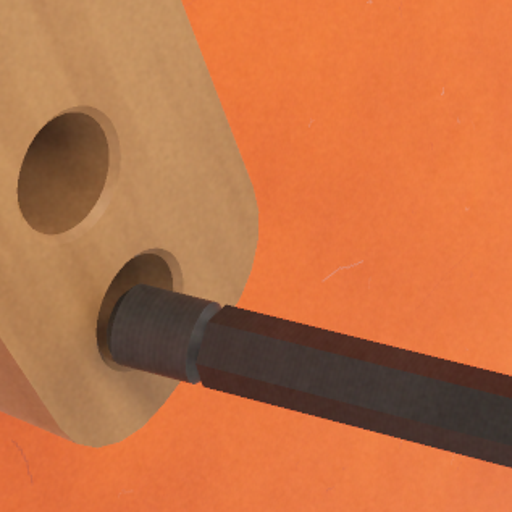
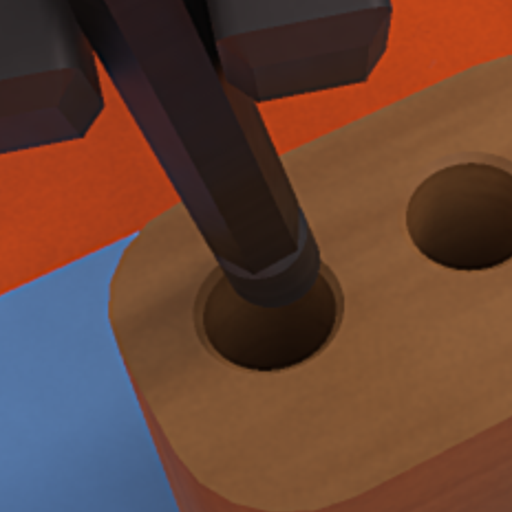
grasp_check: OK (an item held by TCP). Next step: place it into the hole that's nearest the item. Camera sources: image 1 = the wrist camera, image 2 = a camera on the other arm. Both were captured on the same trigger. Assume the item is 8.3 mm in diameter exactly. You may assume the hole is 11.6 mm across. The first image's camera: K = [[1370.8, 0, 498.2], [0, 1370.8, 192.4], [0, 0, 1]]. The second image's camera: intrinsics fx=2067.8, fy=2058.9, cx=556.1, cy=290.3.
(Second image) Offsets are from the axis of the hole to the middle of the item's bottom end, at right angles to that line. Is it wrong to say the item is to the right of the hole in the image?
No
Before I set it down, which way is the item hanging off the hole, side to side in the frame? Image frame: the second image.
Right
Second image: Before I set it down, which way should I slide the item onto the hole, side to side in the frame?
Left
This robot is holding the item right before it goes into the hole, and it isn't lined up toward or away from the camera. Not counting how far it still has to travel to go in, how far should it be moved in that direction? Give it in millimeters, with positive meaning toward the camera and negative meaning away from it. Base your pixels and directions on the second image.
+3.6 mm
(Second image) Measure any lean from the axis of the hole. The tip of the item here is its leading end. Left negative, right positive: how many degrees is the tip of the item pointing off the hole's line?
5°
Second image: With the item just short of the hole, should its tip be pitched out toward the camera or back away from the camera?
Out toward the camera
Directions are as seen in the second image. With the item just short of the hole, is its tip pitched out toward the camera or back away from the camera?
Back away from the camera
